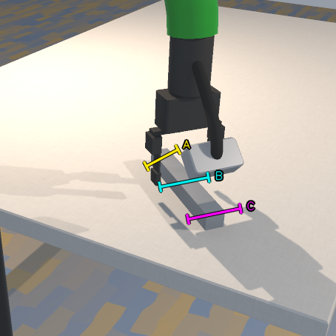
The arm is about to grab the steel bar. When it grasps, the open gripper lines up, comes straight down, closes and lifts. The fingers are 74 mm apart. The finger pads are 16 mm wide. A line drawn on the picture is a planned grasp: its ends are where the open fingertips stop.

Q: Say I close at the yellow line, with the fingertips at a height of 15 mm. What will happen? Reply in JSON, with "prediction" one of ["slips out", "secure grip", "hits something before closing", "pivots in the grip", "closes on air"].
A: {"prediction": "pivots in the grip"}
